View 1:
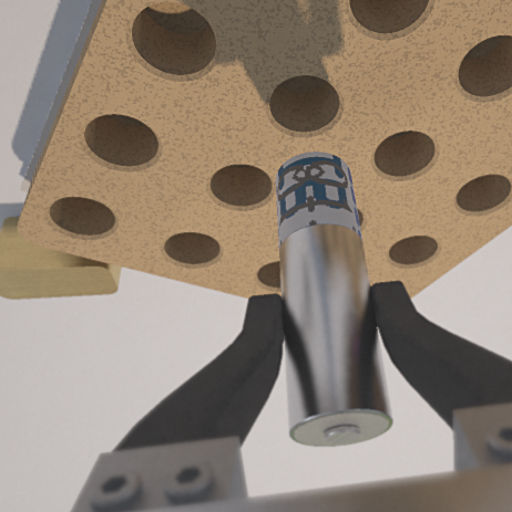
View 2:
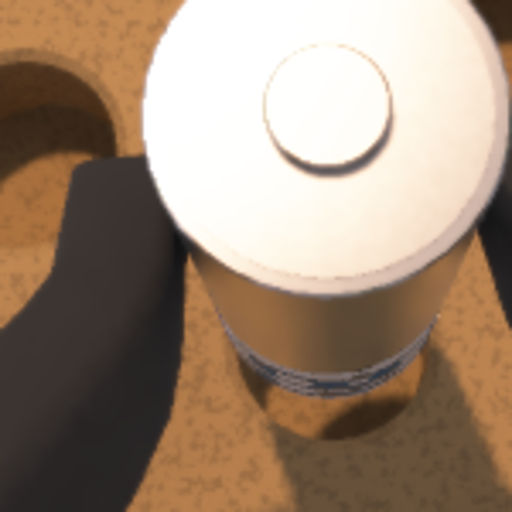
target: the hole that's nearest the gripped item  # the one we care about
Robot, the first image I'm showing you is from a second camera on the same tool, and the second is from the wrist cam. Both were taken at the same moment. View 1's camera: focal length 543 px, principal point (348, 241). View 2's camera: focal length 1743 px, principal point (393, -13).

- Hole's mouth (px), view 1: (305, 107)
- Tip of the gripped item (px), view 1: (313, 178)
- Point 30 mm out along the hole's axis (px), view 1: (312, 178)
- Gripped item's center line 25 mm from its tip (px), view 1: (321, 250)
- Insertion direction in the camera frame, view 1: [-0.12, -0.79, 0.60]
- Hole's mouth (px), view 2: (333, 338)
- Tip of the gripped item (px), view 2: (329, 285)
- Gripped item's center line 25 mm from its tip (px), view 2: (329, 242)
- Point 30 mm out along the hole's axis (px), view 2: (333, 302)
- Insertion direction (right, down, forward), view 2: [-0.03, 0.30, 0.95]
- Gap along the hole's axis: 28 mm
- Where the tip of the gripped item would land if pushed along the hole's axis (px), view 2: (329, 322)
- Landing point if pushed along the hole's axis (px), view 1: (306, 112)

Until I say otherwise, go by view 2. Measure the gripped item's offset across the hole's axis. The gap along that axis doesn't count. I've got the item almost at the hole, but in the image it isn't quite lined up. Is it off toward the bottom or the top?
top

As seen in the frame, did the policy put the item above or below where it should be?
Above

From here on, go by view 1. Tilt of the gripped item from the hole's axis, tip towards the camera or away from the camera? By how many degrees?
0 deg

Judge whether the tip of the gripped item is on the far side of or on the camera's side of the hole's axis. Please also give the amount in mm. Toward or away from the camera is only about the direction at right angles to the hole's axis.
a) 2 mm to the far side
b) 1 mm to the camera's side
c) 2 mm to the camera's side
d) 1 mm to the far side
a

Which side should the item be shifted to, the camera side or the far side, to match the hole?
The camera side, 2 mm.
